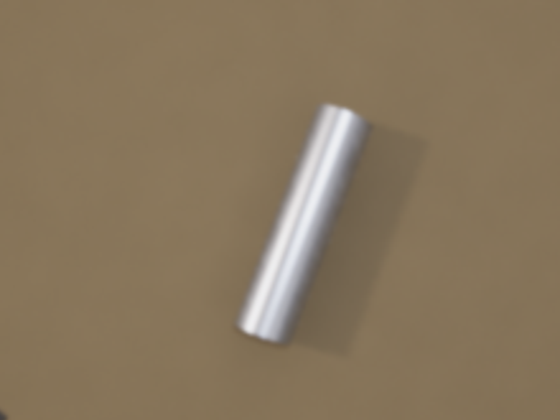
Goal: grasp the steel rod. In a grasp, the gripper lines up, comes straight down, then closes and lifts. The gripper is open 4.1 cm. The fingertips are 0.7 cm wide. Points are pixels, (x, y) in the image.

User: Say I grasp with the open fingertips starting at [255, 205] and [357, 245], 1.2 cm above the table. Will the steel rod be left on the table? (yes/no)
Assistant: no
